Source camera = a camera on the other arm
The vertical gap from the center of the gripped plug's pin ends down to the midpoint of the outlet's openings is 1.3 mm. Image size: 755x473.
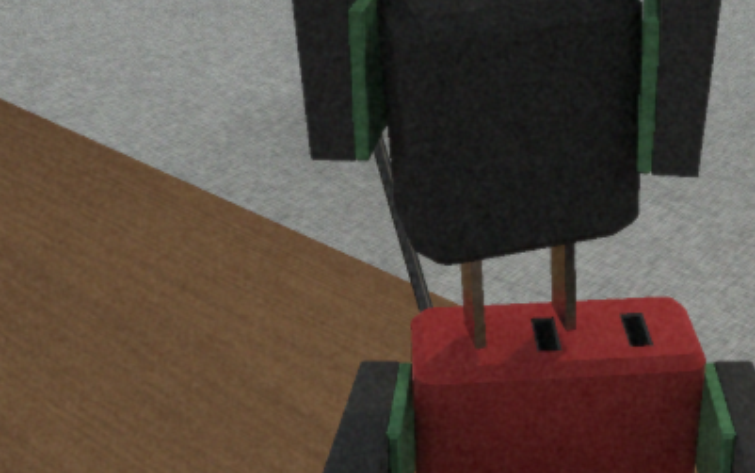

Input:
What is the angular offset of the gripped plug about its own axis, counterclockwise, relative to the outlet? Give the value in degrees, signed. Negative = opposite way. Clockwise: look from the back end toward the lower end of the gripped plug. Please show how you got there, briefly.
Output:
Across its lower end, its midline runs from (470, 338) to (569, 318)
Matched to the outlet, that would run from (468, 333) to (571, 323)
So it's rolled about 10° counterclockwise
So: 10
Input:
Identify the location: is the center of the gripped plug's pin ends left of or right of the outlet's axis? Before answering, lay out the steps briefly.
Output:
Lower end at (520, 328), outlet at (591, 331)
Gap along the axis ≈ 1.3 mm
Pushed straight in, it lands at (520, 336)
Its miss has a component of 71.0 px left
Scale that way ≈ 7.24 px/mm
Offset = 71.0 / 7.24 = 9.8 mm
So: Left
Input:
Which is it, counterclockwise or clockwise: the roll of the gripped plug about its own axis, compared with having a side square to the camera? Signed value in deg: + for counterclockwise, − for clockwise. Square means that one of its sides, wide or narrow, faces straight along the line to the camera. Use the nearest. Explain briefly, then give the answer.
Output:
Across its lower end, its midline runs from (470, 338) to (569, 318)
Square to the camera, that would run from (468, 330) to (571, 326)
So it's rolled about 15° counterclockwise
So: 15
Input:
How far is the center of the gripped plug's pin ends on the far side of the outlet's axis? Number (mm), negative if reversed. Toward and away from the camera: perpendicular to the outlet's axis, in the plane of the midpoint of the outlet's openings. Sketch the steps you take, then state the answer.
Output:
Lower end at (520, 328), outlet at (591, 331)
Gap along the axis ≈ 1.3 mm
Pushed straight in, it lands at (520, 336)
Its miss has a component of 7.5 px toward the camera
Scale that way ≈ 4.16 px/mm
Offset = 7.5 / 4.16 = 1.8 mm
So: -1.8
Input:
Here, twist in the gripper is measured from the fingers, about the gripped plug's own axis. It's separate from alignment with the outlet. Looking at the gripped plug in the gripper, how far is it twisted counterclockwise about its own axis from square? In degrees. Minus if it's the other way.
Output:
22
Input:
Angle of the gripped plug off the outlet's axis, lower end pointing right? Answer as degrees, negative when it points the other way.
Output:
3
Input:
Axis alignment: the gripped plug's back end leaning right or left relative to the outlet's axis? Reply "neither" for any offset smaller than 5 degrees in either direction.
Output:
neither
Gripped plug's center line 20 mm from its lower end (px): (514, 201)
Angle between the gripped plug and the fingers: 5 degrees
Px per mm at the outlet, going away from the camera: 4.1
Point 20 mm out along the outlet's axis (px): (597, 205)
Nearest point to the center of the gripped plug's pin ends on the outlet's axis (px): (591, 323)
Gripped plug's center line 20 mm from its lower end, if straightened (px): (522, 200)
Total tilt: 3 degrees
